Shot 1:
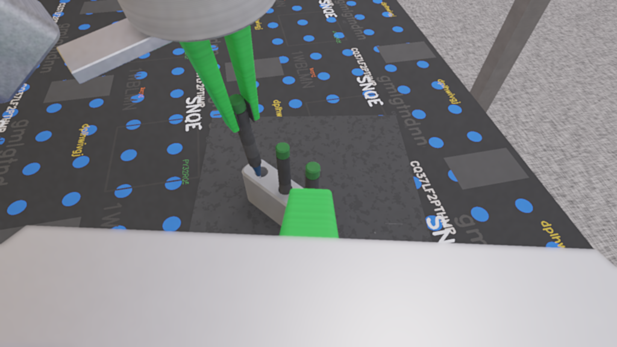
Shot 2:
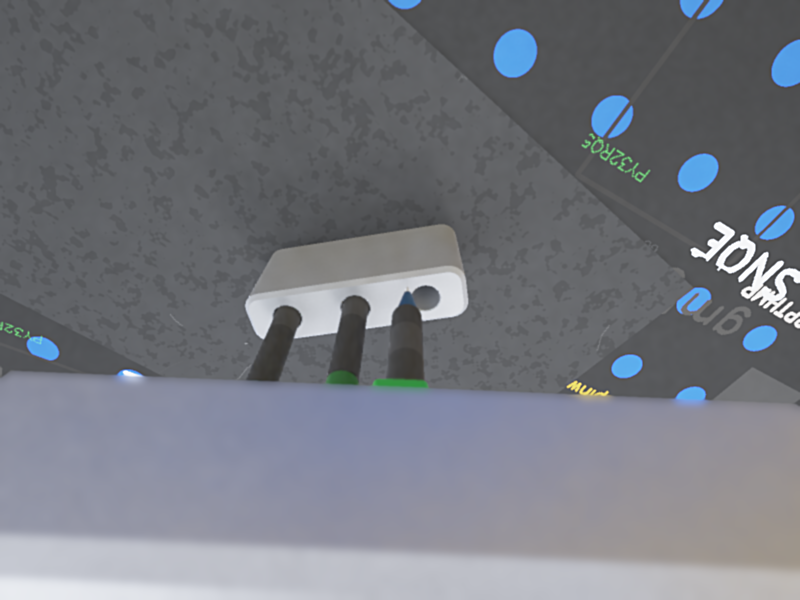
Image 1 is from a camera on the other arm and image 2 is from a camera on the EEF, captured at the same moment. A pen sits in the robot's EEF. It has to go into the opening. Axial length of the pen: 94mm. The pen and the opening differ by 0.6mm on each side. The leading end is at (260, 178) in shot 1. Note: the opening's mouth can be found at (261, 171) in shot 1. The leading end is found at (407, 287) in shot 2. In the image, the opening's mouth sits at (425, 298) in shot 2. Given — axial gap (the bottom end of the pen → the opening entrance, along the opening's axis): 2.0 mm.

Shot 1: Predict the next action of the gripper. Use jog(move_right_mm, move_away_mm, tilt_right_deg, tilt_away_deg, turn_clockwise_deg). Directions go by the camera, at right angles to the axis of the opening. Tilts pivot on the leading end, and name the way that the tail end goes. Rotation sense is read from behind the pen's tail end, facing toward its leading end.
jog(1.8, 9.2, 5, 3, 0)
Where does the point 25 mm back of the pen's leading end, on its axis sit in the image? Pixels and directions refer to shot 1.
(255, 162)
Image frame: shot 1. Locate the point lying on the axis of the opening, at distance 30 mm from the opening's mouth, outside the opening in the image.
(257, 149)
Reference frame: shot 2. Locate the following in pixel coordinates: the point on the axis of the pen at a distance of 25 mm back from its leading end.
(406, 318)
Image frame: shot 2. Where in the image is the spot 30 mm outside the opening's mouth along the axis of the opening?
(428, 343)
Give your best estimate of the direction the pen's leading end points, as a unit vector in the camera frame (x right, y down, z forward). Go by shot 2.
[0.03, -0.44, 0.90]
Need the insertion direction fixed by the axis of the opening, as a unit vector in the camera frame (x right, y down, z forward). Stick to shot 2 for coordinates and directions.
[0.01, -0.52, 0.85]
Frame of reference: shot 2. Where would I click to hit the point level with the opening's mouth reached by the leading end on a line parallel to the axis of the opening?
(407, 285)
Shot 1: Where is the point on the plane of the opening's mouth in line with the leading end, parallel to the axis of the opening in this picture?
(260, 180)
